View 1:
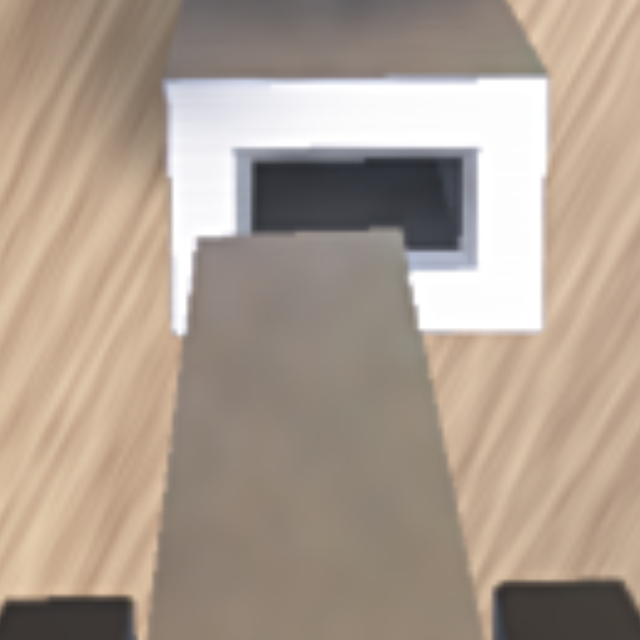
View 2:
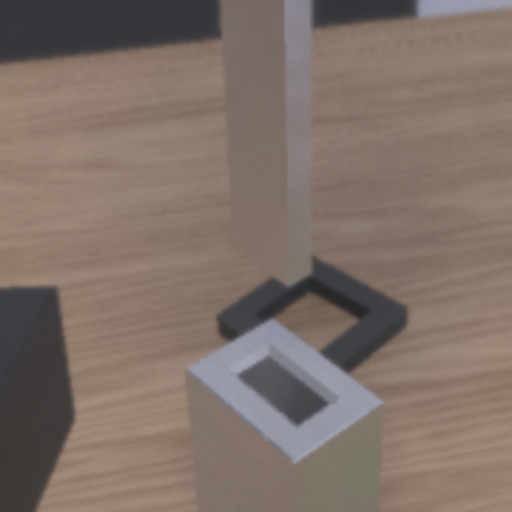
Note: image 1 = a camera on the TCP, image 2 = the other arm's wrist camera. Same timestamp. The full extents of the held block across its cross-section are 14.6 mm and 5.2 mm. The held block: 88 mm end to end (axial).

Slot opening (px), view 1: x=357, y=210
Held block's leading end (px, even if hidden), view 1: x=299, y=265
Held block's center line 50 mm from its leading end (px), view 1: x=309, y=531
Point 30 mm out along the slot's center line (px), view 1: x=370, y=318
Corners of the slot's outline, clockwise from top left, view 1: x=250, y=164, x=463, y=161, x=462, y=255, x=251, y=258
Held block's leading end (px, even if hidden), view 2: x=271, y=264
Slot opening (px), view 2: x=282, y=383
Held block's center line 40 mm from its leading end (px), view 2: x=265, y=54
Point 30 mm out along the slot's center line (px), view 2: x=279, y=252
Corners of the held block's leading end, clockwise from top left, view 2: x=238, y=251, x=254, y=243, x=304, y=276, x=288, y=286
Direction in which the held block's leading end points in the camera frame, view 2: [-0.02, 0.81, 0.59]
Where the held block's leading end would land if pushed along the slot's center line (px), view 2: x=274, y=364
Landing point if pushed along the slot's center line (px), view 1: x=297, y=185
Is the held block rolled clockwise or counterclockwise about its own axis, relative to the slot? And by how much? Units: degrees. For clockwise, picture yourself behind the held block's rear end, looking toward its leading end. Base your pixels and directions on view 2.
Counterclockwise, 1°
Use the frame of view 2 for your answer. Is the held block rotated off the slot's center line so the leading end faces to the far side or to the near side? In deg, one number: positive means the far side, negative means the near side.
0
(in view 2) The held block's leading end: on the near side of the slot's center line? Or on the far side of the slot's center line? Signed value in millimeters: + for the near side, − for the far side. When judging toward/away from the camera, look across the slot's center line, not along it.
-5
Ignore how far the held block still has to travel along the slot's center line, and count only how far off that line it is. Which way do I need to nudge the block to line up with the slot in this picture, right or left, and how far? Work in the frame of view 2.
Right, 1 mm
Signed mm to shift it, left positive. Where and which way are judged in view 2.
-1 mm
